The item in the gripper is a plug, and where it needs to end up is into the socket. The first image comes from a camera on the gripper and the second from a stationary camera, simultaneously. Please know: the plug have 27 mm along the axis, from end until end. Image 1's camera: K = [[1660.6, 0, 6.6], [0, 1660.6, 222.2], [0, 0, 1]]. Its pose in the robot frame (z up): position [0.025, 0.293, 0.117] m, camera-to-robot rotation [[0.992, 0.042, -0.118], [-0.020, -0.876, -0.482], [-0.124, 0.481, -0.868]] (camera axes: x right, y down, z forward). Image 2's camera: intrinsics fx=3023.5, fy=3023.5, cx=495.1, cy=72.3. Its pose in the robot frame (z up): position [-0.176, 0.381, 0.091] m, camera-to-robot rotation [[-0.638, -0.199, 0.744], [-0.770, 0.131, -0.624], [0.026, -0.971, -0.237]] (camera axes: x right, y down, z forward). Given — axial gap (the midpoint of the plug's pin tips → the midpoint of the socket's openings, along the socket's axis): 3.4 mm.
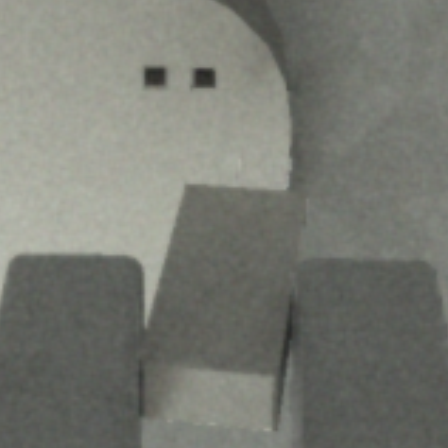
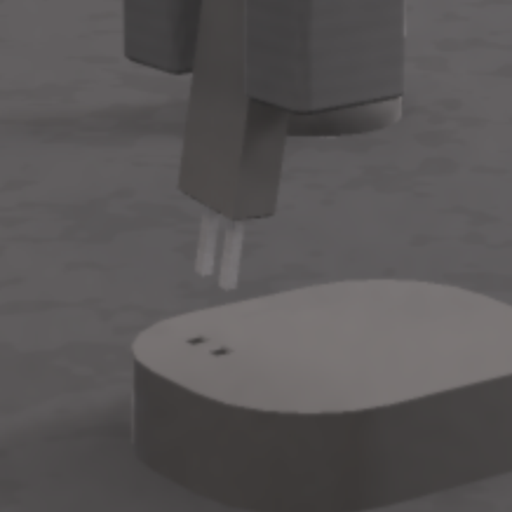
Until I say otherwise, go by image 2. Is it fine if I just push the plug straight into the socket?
Not yet. Tilt the plug's back end 7° left and 3° to the far side, pivoting on its tip. Shift the plug 1 mm left and 7 mm to the near side. Then guide it straight in.
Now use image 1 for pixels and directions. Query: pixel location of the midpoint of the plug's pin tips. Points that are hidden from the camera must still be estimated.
[257, 161]
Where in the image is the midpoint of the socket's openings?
[179, 78]
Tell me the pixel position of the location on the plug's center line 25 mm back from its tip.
[210, 380]
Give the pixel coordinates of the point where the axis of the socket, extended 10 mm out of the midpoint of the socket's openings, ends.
[174, 140]
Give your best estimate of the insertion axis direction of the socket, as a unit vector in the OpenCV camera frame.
[0.12, -0.48, 0.87]
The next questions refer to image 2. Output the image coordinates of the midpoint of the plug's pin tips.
[215, 279]
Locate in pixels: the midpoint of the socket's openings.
[207, 345]
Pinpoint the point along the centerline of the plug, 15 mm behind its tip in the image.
[237, 114]
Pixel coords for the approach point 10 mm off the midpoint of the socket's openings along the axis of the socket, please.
[208, 230]
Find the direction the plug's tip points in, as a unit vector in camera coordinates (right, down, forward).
[-0.15, 0.95, 0.27]
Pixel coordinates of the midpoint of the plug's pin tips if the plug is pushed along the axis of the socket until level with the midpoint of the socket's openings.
[215, 317]
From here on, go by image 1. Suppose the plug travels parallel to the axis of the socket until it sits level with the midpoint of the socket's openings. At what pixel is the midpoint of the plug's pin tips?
[257, 140]
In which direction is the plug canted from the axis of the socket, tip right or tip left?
right
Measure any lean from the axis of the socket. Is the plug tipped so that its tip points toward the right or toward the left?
Its tip points toward the right.
